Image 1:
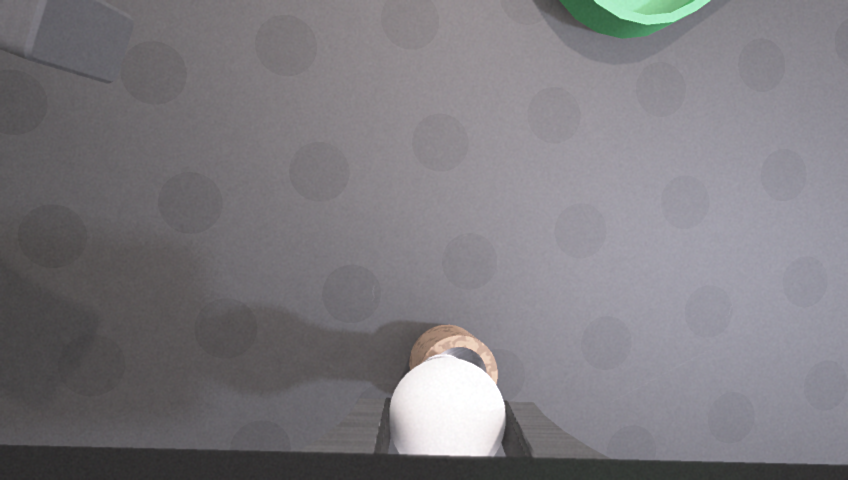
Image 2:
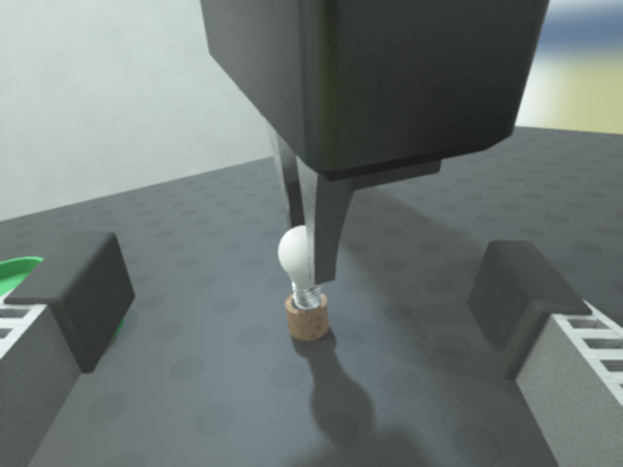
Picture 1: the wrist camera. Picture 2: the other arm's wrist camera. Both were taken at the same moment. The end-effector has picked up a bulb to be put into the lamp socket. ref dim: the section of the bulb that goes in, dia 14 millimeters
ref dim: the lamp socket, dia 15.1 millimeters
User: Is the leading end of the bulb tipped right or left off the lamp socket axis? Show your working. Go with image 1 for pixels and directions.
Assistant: Leading end at (442, 380)
30 mm back along its center line: (447, 418)
If it were straight, that would be at (472, 419)
The difference has a component of 25.0 px left
At about 4.8 px/mm, that's 25.0 / 4.8 = 5.2 mm
Its back end leans asin(5.2 / 30) = 10° that way, so its leading end points right
Final answer: Right
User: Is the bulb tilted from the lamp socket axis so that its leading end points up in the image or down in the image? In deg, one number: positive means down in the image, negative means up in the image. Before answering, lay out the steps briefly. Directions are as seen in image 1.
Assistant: Leading end at (442, 380)
30 mm back along its center line: (447, 418)
If it were straight, that would be at (472, 419)
The difference has a component of 1.6 px up in the image
At about 4.85 px/mm, that's 1.6 / 4.85 = 0.3 mm
Its back end leans asin(0.3 / 30) = 1° that way, so its leading end points down in the image
Final answer: 1
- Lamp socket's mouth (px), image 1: (458, 375)
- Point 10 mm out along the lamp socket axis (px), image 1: (467, 386)
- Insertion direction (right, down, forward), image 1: [-0.17, -0.04, 0.98]
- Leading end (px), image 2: (308, 299)
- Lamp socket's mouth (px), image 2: (305, 301)
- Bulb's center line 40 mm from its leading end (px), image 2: (304, 232)
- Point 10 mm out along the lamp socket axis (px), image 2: (303, 284)
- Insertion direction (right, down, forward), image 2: [0.09, 0.90, 0.42]
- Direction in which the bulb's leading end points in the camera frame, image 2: [0.04, 0.82, 0.57]
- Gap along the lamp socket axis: 4.2 mm
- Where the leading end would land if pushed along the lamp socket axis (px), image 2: (309, 306)
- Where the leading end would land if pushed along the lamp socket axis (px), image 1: (439, 375)
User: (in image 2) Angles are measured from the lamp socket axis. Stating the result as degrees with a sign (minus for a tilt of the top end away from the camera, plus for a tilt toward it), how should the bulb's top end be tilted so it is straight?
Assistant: -10°
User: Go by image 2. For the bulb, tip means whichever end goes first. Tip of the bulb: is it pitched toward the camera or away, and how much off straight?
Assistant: Away, 10°
